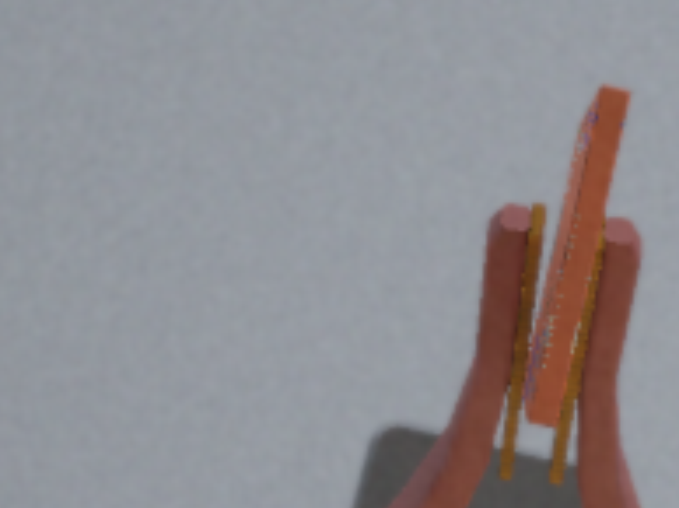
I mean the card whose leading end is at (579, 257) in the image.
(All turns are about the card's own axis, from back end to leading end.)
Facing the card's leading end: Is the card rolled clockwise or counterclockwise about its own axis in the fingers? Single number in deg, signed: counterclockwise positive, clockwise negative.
-6
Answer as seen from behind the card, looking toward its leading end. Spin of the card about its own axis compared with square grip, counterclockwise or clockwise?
Counterclockwise
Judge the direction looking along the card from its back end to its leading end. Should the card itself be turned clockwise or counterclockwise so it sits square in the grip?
Clockwise
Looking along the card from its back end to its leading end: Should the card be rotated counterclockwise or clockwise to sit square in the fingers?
Clockwise
